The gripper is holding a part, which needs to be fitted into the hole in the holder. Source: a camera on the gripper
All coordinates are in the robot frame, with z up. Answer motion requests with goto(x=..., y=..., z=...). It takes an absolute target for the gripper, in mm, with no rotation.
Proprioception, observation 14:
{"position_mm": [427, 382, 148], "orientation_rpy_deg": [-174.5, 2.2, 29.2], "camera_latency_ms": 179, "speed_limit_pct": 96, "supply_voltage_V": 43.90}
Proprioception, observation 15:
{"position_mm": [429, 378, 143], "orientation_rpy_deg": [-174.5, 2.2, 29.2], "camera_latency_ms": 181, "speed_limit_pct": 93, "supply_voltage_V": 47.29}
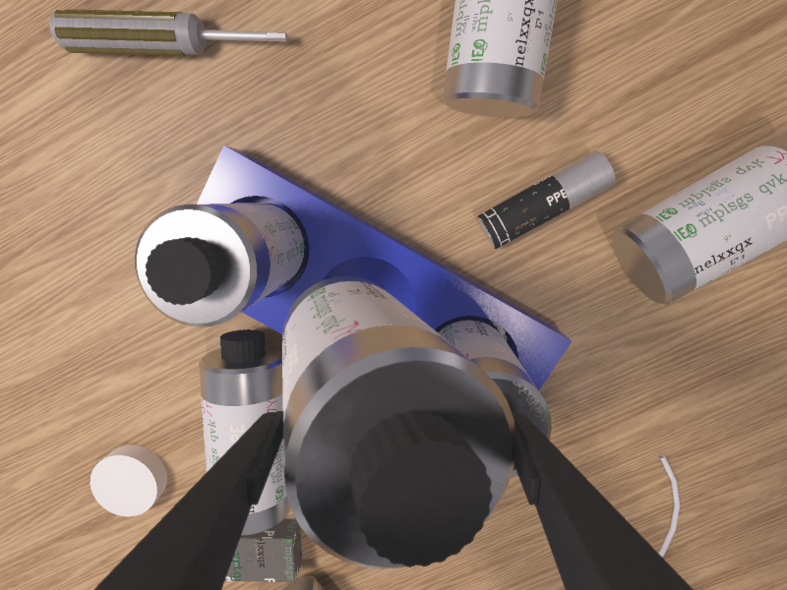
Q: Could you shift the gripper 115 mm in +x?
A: goto(x=544, y=378, z=143)
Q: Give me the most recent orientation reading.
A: [-174.5, 2.2, 29.2]
